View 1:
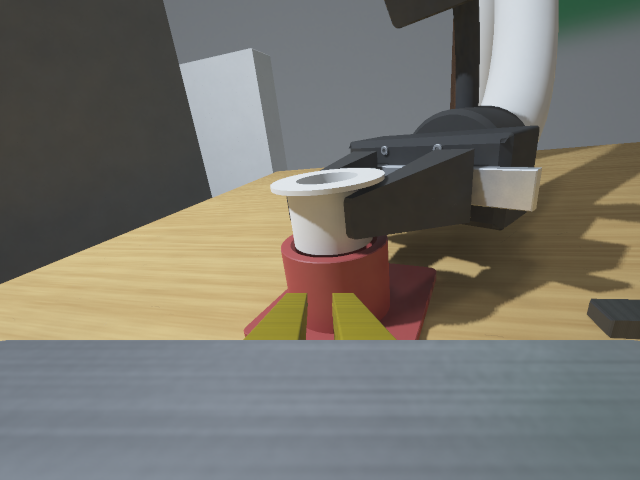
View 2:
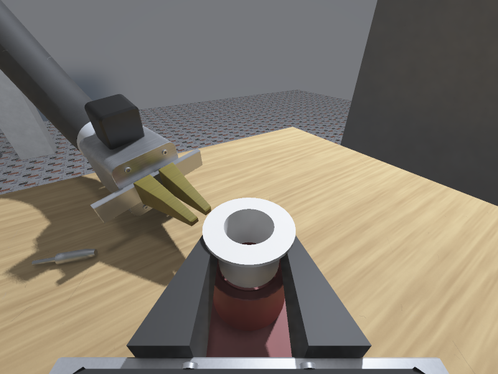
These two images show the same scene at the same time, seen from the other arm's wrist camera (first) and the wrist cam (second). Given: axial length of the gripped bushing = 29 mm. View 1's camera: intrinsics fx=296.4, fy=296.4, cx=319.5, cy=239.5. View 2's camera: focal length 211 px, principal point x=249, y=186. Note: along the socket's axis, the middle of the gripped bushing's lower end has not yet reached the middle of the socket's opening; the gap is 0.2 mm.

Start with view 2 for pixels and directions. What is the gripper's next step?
It's lined up and straight, so guide it straight in.
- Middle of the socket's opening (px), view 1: x=333, y=239
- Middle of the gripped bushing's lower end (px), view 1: x=333, y=238
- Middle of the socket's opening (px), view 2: x=248, y=259
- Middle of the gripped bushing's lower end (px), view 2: x=248, y=259
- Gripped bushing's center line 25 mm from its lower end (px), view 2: x=249, y=230
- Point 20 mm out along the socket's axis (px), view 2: x=249, y=237
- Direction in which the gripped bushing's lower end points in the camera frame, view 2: [0.00, 0.83, 0.55]
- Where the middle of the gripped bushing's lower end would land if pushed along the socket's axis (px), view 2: x=248, y=259
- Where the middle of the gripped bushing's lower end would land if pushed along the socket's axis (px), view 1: x=333, y=239

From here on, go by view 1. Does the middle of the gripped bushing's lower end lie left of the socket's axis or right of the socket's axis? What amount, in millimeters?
0.0 mm

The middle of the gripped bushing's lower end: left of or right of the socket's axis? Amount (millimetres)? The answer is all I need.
0.0 mm
